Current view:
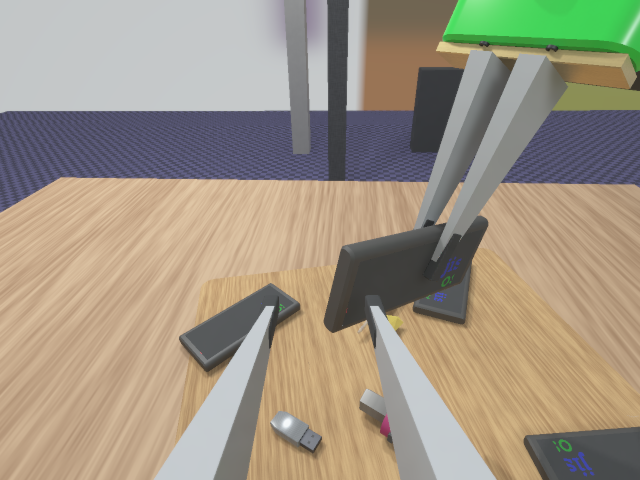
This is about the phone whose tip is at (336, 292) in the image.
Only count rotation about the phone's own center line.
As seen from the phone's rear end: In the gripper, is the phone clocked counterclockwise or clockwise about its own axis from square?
Counterclockwise
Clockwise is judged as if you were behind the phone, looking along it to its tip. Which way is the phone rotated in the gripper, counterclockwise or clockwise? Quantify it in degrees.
5° counterclockwise
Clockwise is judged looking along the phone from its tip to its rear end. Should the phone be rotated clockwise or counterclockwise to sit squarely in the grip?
Counterclockwise
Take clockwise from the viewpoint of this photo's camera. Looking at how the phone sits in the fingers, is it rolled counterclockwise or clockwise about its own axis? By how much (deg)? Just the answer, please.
5° clockwise
